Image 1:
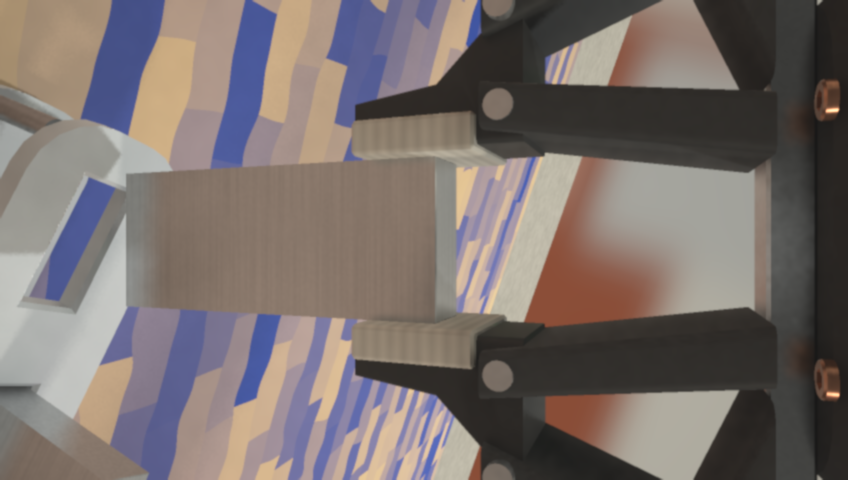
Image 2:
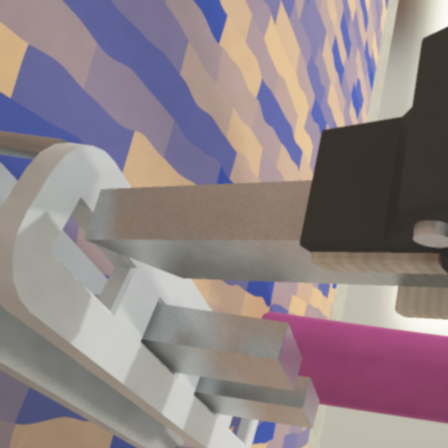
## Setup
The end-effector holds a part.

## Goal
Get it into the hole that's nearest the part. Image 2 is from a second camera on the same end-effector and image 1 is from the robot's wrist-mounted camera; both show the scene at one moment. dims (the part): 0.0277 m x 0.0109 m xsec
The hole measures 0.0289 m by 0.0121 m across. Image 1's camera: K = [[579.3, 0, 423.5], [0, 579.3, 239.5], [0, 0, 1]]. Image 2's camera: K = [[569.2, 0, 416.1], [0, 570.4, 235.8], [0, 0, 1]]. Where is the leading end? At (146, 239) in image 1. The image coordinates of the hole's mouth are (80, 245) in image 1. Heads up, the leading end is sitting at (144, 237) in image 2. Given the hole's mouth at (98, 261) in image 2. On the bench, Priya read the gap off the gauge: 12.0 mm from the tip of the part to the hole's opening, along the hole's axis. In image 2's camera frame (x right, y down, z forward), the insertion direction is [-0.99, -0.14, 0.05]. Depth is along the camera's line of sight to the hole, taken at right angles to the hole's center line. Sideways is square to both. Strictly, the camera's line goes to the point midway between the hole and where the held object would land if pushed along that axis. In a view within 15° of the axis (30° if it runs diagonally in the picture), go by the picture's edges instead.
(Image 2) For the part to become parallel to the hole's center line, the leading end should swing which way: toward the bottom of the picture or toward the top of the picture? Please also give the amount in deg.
up, 5°
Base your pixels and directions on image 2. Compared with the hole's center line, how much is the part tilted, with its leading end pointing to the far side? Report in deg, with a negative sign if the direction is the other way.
19
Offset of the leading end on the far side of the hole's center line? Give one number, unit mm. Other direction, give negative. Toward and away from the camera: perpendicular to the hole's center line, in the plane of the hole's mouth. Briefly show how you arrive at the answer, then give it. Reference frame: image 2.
Image 2: leading end at (144, 237), hole at (98, 261)
Image 1: leading end at (146, 239), hole at (80, 245)
Let g be the gap along the axis, d the offset away from image 2's camera, and s the offset downward in image 2
s ≈ -6.7 mm
In image 2 it looks 7.9 mm out along the axis: 0.85 g + 0.52 d + 0.01 s = 7.9
In image 1 it looks -7.5 mm across the axis (down is positive): 0.79 d + 0.61 s = -7.5
Solving: g = 12.0 mm, d = -4.3 mm
Answer: -4.3
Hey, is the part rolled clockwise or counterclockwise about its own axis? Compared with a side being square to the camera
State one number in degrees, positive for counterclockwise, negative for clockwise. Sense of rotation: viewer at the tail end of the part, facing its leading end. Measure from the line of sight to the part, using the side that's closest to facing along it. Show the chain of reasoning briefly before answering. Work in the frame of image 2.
Across its leading end, its midline runs from (137, 261) to (151, 214)
Square to the camera, that would run from (144, 262) to (144, 212)
So it's rolled about 20° clockwise
Answer: -20
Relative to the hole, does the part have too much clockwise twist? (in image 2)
No.
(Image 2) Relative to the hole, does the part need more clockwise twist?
Yes.
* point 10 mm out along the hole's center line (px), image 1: (111, 261)
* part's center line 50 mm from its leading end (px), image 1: (348, 239)
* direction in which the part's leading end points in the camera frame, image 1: [-0.93, 0.00, 0.37]
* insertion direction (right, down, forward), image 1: [-0.87, -0.34, 0.36]
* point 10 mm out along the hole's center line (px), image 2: (140, 267)
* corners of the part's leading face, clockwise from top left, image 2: (100, 189), (193, 235), (182, 278), (83, 239)
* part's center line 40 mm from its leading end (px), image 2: (298, 237)
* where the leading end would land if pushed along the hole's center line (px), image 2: (92, 230)
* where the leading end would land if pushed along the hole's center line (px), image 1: (109, 221)
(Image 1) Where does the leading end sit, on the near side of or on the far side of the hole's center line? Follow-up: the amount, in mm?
far side, 3.0 mm
